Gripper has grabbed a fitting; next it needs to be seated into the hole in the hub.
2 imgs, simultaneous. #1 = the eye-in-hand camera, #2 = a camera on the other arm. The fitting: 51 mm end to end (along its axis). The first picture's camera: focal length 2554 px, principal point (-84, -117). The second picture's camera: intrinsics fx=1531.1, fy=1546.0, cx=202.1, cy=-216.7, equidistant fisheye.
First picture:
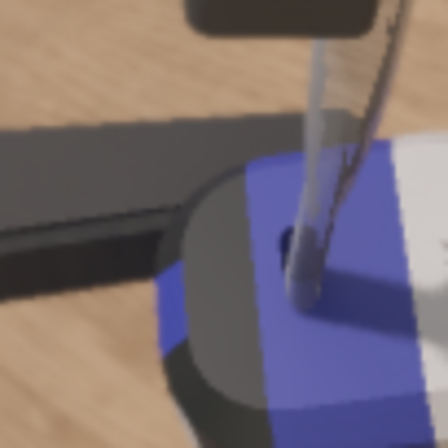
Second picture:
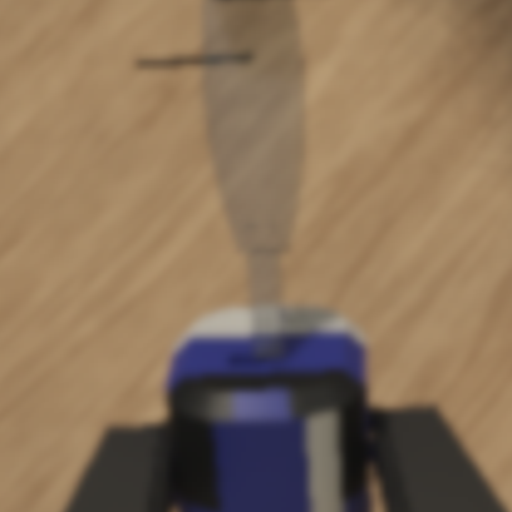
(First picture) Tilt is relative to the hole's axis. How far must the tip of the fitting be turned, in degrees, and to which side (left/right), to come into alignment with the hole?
16 degrees, right
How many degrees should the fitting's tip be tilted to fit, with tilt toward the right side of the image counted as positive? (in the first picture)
16°
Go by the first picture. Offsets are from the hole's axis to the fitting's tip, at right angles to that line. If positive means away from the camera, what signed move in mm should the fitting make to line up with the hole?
+3 mm
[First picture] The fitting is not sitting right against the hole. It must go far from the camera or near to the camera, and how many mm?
Far from the camera, by 3 mm.
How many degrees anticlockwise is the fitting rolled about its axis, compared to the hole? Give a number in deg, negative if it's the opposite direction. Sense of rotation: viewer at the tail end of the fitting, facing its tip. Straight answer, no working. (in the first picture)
-6
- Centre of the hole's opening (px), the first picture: (300, 253)
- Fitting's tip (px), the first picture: (301, 285)
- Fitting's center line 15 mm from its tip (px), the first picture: (329, 159)
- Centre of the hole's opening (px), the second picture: (246, 360)
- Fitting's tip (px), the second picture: (269, 356)
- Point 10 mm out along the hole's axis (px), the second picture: (240, 280)
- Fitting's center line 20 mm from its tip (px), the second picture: (259, 181)
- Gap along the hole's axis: 0 mm
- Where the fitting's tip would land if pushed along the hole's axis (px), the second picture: (270, 359)
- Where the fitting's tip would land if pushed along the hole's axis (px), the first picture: (302, 288)
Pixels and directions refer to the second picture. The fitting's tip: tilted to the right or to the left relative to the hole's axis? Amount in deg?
1 degree left
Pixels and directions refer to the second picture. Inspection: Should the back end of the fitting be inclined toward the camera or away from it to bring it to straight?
The back end should be inclined 16° toward the camera.
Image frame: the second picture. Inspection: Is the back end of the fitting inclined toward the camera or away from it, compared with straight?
The back end is inclined 16° away from the camera.
